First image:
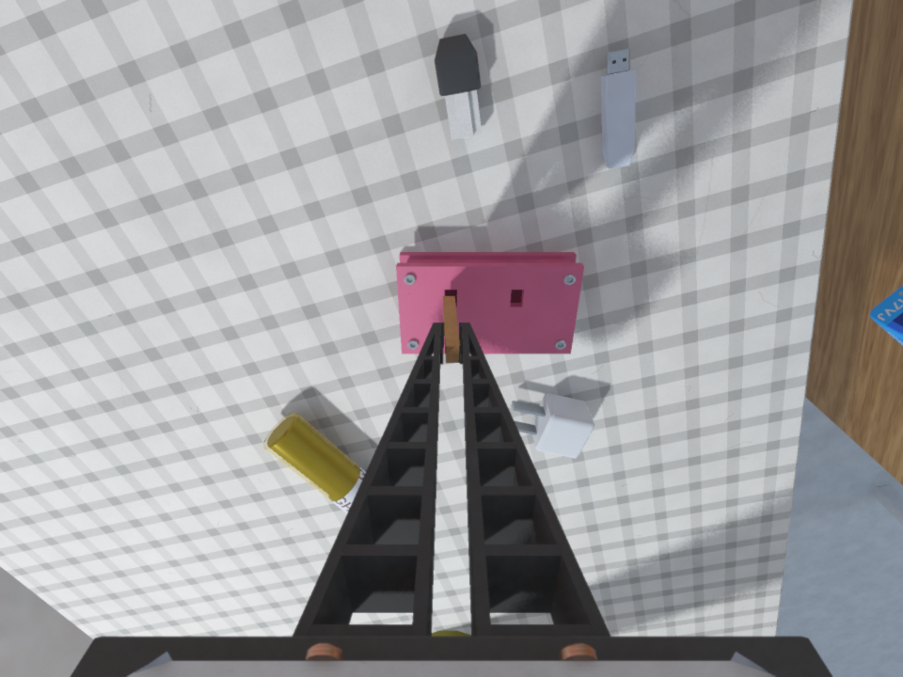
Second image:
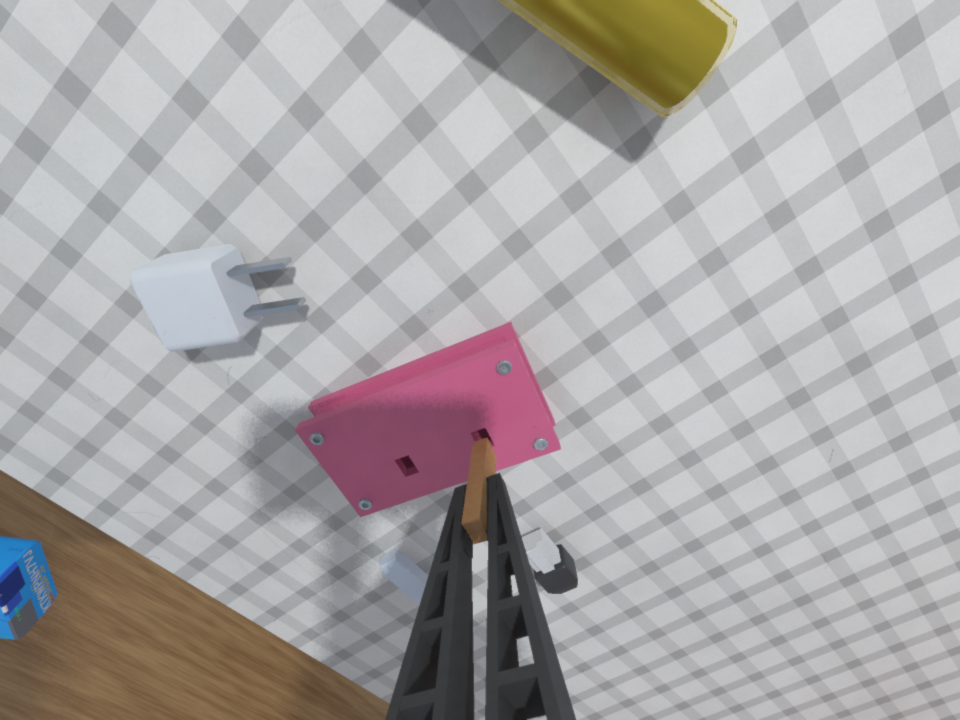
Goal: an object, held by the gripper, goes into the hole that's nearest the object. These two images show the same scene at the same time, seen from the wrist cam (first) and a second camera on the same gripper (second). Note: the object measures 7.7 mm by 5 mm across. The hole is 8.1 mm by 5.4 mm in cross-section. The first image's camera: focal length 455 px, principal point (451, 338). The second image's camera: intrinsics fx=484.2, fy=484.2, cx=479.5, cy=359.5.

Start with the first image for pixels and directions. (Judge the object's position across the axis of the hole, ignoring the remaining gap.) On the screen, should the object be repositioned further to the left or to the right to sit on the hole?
It should be repositioned further to the right.

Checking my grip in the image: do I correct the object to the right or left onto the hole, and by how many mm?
Right, 0.8 mm

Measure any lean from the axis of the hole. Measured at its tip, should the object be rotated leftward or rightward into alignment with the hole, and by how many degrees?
Rightward, 3°

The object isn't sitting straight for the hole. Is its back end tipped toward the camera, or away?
Away

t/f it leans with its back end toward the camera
false

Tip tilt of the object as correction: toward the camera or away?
As correction, the tip should be tilted 4° away from the camera.
